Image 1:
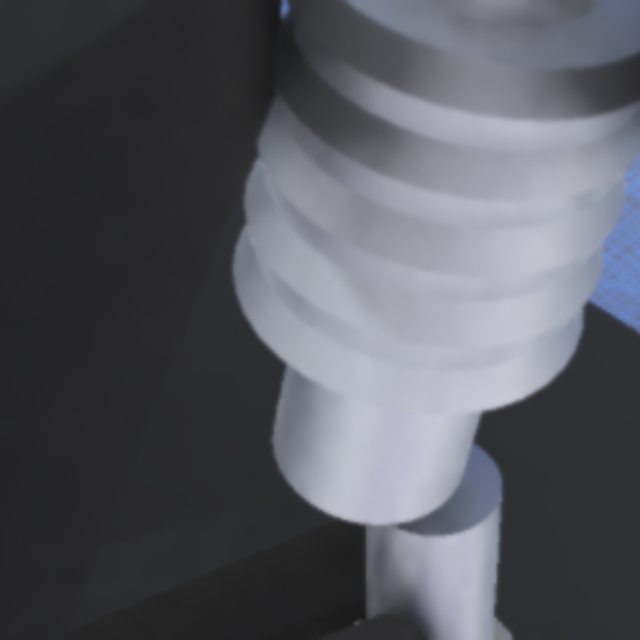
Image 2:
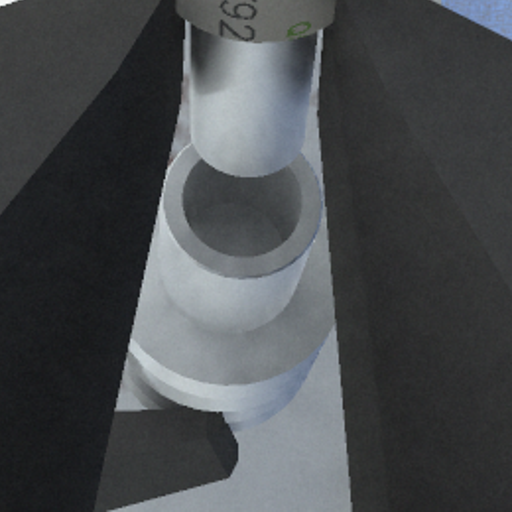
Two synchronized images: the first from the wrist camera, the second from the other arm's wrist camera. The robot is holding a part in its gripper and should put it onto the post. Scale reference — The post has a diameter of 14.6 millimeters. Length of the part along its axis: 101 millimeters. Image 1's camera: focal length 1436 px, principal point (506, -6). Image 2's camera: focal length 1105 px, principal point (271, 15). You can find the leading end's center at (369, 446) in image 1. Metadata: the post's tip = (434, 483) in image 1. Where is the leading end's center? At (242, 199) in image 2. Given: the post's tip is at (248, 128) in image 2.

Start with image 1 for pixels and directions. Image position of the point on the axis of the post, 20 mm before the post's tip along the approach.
(439, 337)

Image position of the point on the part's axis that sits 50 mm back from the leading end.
(467, 55)

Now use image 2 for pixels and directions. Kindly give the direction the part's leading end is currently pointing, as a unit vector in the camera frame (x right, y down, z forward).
[0.10, -0.53, -0.84]

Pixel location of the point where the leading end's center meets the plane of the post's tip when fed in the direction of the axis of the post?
(244, 175)

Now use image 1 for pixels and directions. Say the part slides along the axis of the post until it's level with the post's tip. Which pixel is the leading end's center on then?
(369, 483)

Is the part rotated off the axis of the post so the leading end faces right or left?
Left

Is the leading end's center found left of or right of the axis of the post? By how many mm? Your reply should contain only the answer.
Left, 7.0 mm

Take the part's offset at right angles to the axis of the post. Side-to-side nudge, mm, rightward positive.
7.0 mm

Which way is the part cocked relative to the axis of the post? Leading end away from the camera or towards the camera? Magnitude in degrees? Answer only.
Away, 4°

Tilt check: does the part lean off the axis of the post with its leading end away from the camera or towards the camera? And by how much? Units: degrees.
Away, 4°

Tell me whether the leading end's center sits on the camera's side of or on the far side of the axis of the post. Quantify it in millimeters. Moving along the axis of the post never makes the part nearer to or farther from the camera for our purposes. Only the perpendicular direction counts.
0.0 mm
